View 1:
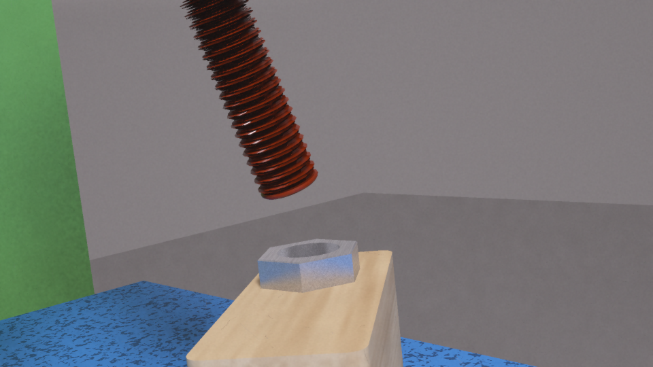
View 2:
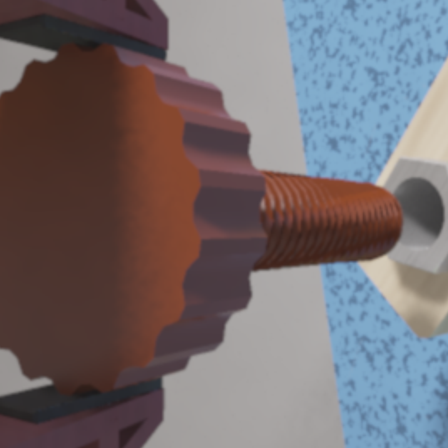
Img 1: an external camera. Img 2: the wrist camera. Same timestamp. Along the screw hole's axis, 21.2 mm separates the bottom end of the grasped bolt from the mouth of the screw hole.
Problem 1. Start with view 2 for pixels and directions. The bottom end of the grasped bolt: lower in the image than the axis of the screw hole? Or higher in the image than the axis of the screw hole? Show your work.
Leading end at [369, 221], screw hole at [415, 213]
Gap along the axis ≈ 21.2 mm
Pushed straight in, it lands at [424, 219]
Its miss has a component of 6.4 px down in the image
Scale that way ≈ 3.65 px/mm
Offset = 6.4 / 3.65 = 1.8 mm
Answer: Lower
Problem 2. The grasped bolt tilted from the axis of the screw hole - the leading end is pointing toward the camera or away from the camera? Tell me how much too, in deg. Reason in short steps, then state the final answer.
If it were straight, the grasped bolt would be seen about 45° from end-on
It's seen about 26° from end-on
Its rear end leans 45 - 26 = 19° toward the camera, so its leading end points away from the camera
Answer: Away, 19 degrees
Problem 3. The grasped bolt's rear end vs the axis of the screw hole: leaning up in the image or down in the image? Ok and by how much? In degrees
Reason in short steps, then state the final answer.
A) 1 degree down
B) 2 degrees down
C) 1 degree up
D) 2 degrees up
Leading end at [369, 221]
50 mm back along its center line: [251, 219]
If it were straight, that would be at [196, 228]
The difference has a component of 7.0 px up in the image
At about 5.06 px/mm, that's 7.0 / 5.06 = 1.4 mm
Its rear end leans asin(1.4 / 50) = 2° that way, so its leading end points down in the image
Answer: D
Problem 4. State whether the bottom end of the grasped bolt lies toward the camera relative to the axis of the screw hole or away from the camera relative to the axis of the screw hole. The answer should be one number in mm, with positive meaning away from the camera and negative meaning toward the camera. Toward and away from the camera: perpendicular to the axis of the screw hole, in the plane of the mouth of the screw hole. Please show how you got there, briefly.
View 2: leading end at [369, 221], screw hole at [415, 213]
View 1: leading end at [290, 185], screw hole at [308, 249]
Let g be the gap along the axis, d the offset away from view 2's camera, and s the offset downward in view 2
s ≈ 1.8 mm
In view 2 it looks 11.6 mm out along the axis: 0.66 g + 0.75 d - 0.01 s = 11.6
In view 1 it looks 20.8 mm out along the axis: 0.98 g + 0.11 d + 0.18 s = 20.8
Solving: g = 21.3 mm, d = -3.2 mm
Answer: -3.2
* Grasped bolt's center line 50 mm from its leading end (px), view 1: [229, 38]
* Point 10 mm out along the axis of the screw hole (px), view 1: [305, 219]
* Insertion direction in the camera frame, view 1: [0.11, 0.99, 0.13]
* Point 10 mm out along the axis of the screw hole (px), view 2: [390, 214]
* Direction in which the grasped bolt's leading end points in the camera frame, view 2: [0.52, 0.04, 0.85]
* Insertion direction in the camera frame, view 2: [0.77, 0.00, 0.64]
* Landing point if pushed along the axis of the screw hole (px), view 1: [297, 251]
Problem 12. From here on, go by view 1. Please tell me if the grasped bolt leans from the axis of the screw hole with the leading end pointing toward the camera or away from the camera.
Away
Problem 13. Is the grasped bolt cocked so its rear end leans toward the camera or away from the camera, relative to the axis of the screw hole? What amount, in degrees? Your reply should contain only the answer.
Toward, 11 degrees
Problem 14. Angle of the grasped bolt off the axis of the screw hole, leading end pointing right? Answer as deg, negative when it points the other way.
15
